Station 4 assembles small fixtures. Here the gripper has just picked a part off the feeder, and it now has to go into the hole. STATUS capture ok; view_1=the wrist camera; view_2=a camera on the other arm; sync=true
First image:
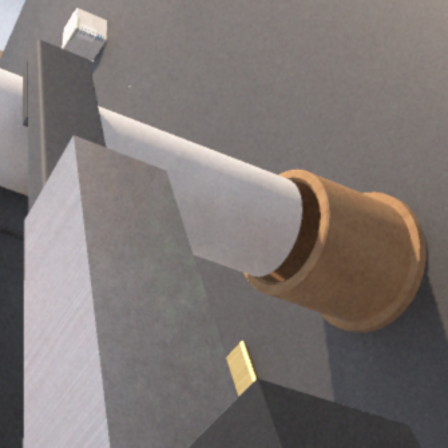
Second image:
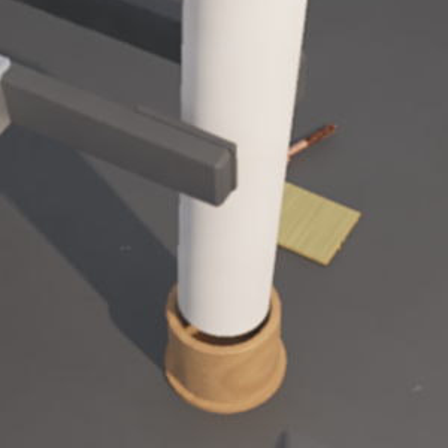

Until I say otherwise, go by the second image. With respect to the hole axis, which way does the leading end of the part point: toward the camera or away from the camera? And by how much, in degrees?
0°
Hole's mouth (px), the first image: (279, 230)
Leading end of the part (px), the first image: (268, 226)
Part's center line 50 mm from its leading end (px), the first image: (77, 156)
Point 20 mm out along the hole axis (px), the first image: (208, 203)
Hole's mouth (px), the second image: (223, 307)
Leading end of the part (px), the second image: (223, 299)
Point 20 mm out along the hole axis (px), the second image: (221, 257)
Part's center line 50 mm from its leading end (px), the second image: (233, 160)
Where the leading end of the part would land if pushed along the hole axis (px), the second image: (223, 306)
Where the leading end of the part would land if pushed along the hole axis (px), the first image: (278, 230)

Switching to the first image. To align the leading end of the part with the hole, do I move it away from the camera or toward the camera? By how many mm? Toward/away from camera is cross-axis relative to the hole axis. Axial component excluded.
Toward, 0.1 mm
